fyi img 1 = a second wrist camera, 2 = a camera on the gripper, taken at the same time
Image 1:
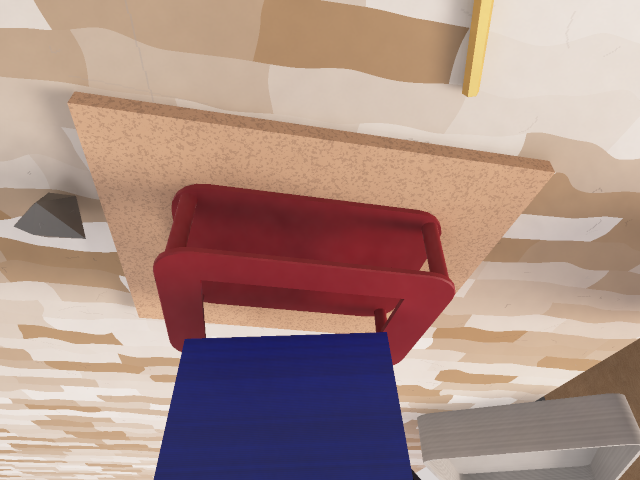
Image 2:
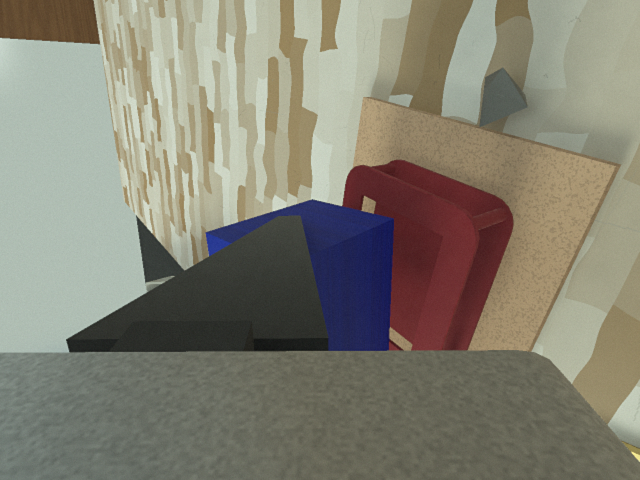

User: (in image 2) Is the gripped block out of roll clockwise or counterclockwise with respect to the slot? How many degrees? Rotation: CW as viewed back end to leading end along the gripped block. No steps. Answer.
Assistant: Counterclockwise, 10.0°

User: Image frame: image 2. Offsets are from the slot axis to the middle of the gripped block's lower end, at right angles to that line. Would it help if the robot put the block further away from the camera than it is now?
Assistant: No

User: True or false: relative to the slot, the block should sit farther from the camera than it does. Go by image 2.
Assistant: False

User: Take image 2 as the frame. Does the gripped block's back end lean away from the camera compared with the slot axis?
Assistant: No

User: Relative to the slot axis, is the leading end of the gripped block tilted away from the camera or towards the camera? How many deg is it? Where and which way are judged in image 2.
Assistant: Away, 5.0°

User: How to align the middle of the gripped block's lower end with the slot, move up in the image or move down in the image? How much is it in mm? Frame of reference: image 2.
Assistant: Down, 6.3 mm

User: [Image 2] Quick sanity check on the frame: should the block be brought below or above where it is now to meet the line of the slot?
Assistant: Below

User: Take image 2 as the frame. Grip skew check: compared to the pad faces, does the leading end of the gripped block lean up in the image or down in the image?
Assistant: Up

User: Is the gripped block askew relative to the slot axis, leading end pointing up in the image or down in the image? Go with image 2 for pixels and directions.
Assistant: Up

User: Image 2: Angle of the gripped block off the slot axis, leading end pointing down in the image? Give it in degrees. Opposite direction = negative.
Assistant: -5.9
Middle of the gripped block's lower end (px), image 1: x=290, y=371
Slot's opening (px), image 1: x=295, y=324
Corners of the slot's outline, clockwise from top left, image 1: x=199, y=280, x=404, y=299, x=366, y=356, x=205, y=345
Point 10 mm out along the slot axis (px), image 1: x=294, y=353
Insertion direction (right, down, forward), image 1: [0.00, -0.78, 0.62]
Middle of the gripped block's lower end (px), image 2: x=350, y=273
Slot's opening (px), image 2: x=385, y=276
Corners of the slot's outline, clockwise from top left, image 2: x=361, y=194, x=443, y=236, x=408, y=357, x=343, y=304
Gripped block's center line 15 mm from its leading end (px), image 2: x=326, y=286
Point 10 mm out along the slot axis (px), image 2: x=368, y=282
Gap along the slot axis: 12.4 mm
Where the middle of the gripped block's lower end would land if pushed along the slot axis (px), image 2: x=370, y=265
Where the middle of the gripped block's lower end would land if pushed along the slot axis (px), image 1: x=291, y=336
